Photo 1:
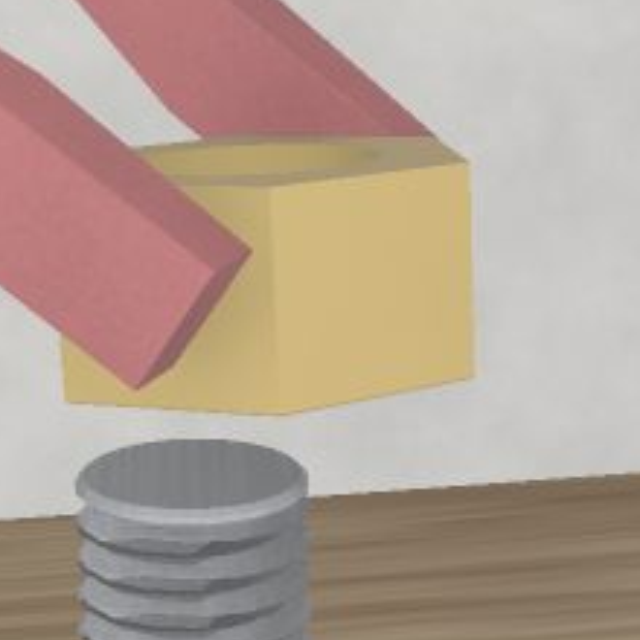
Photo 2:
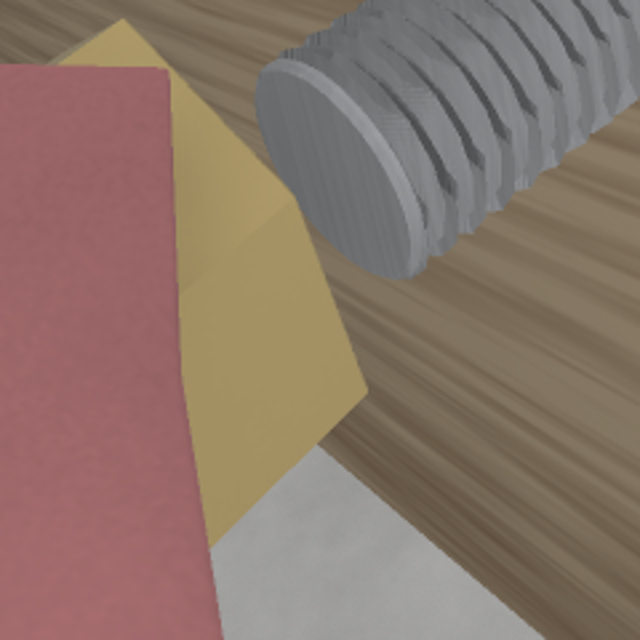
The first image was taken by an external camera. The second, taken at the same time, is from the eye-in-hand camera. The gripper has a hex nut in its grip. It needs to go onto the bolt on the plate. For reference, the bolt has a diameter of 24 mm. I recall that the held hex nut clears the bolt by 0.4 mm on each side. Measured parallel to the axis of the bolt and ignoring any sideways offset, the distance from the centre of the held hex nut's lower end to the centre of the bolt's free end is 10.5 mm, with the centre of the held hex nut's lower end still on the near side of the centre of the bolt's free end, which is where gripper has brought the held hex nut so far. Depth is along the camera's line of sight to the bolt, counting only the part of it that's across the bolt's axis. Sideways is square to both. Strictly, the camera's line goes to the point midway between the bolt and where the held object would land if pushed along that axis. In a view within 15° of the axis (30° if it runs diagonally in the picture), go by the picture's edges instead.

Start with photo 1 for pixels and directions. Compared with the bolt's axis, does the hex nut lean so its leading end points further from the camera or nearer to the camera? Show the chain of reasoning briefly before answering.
If it were straight, the hex nut would be seen about 74° from end-on
It's seen about 78° from end-on
Its rear end leans 78 - 74 = 4° further from the camera, so its leading end points nearer to the camera
=> Nearer
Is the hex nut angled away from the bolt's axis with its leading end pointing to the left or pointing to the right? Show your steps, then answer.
Leading end at (263, 367)
20 mm back along its center line: (253, 163)
If it were straight, that would be at (262, 165)
The difference has a component of 8.6 px to the left
At about 10.49 px/mm, that's 8.6 / 10.49 = 0.8 mm
Its rear end leans asin(0.8 / 20) = 2° that way, so its leading end points to the right
=> Right
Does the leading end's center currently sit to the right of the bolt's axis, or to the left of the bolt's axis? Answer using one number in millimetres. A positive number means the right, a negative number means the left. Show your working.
Leading end at (263, 367), bolt at (192, 472)
Gap along the axis ≈ 10.5 mm
Pushed straight on, it lands at (264, 469)
Its miss has a component of 71.5 px to the right
Scale that way ≈ 10.06 px/mm
Offset = 71.5 / 10.06 = 7.1 mm
=> +7.1
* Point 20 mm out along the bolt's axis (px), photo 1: (189, 275)
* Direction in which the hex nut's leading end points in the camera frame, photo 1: [0.04, 0.96, 0.27]
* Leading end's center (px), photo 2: (200, 200)
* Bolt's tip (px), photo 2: (327, 172)
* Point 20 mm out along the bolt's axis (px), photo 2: (160, 289)
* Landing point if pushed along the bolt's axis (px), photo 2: (282, 145)
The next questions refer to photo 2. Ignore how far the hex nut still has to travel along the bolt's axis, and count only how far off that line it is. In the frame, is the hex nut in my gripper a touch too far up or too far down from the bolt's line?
up
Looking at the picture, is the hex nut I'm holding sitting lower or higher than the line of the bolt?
higher
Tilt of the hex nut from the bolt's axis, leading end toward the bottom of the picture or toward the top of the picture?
Up
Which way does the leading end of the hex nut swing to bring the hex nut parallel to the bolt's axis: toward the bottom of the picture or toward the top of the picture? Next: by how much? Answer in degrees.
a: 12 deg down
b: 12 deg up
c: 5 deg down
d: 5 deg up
c
